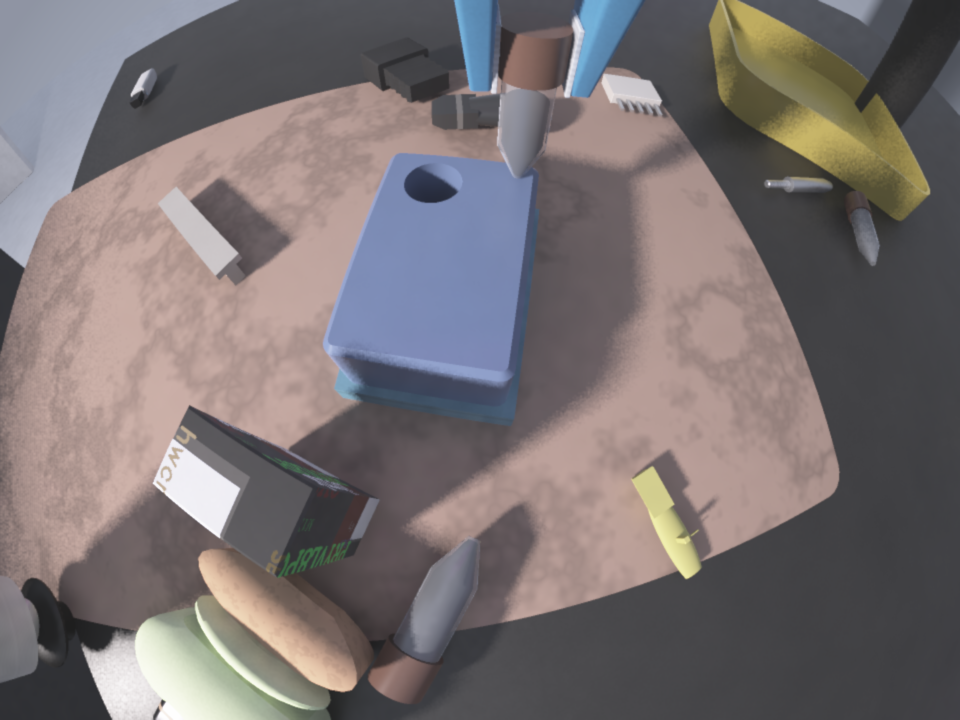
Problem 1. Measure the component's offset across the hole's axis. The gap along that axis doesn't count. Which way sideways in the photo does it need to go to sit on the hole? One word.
left
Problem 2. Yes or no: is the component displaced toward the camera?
No
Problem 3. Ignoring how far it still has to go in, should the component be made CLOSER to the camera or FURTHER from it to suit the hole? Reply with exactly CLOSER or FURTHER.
CLOSER
